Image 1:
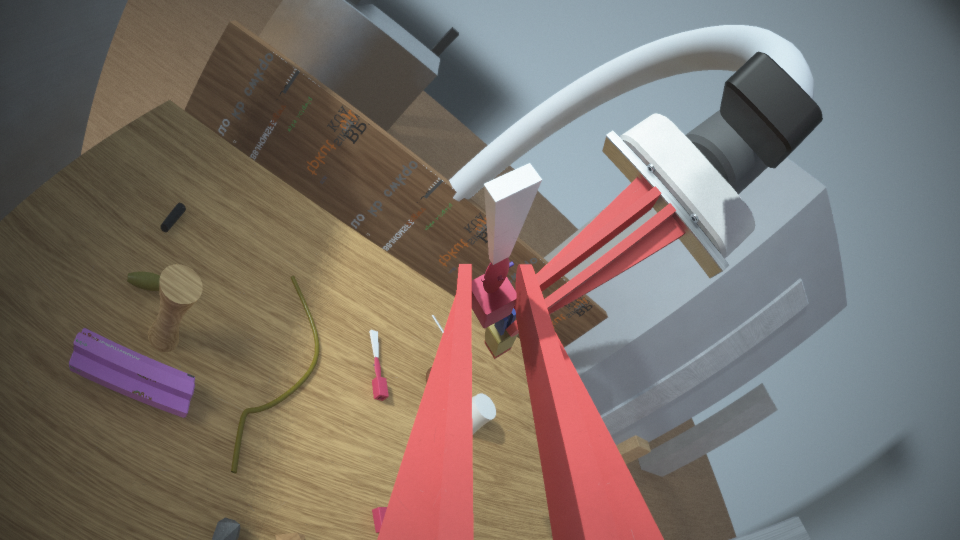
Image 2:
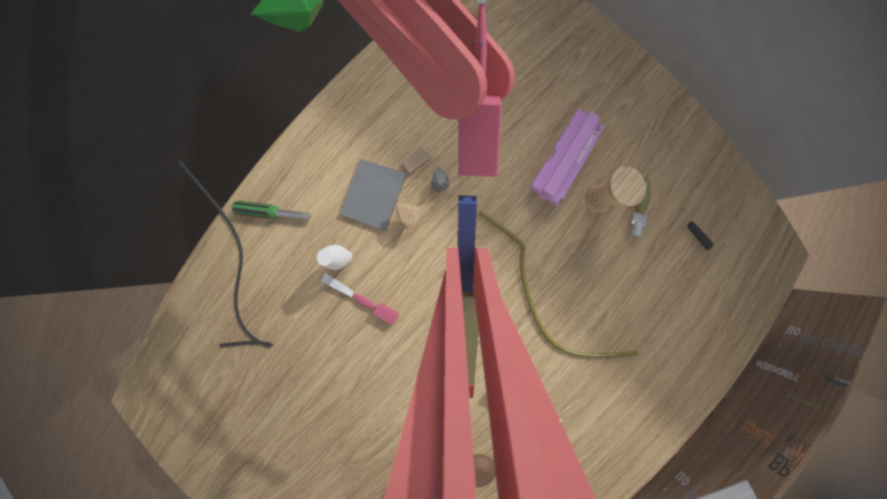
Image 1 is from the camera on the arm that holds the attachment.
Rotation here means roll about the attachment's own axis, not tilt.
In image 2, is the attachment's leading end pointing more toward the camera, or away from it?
Away
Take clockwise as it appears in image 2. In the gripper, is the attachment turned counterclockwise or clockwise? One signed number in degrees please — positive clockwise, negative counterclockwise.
-29
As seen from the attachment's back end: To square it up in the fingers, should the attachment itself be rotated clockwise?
Yes
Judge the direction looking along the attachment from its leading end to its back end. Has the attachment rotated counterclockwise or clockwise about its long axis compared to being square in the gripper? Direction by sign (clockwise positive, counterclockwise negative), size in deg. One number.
29
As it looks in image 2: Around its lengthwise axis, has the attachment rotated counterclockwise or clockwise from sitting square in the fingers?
Counterclockwise
